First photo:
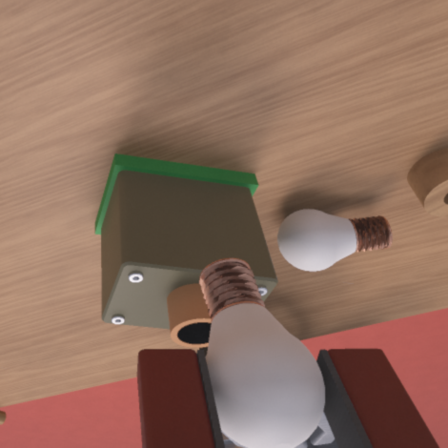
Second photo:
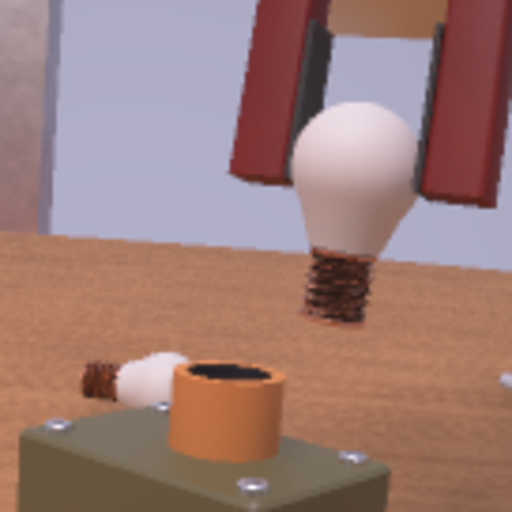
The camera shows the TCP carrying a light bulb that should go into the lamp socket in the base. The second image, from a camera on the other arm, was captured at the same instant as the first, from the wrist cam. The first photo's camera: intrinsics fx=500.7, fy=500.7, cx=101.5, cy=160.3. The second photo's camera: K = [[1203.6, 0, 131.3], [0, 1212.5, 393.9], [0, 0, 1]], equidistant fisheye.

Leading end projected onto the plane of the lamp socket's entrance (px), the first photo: [221, 258]
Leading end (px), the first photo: [224, 273]
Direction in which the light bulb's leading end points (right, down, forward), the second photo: [-0.15, 0.97, 0.21]

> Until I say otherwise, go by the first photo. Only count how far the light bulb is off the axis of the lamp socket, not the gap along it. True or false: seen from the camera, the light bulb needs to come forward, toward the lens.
False
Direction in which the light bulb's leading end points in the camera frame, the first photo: [-0.08, -0.64, 0.76]
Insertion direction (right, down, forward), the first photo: [0.00, -0.68, 0.74]
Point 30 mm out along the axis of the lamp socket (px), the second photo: [242, 190]
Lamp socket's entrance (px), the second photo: [229, 372]
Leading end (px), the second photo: [331, 321]
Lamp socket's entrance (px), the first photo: [199, 333]
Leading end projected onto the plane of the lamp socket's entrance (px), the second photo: [329, 345]
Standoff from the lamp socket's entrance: 4.7 mm

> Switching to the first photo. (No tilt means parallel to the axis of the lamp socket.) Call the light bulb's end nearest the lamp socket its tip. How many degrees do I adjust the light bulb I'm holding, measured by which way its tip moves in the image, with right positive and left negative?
5°

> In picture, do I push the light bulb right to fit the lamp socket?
No

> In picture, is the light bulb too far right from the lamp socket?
Yes
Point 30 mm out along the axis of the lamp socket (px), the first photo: [215, 433]
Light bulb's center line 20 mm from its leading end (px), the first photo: [247, 343]
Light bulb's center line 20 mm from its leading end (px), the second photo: [349, 219]
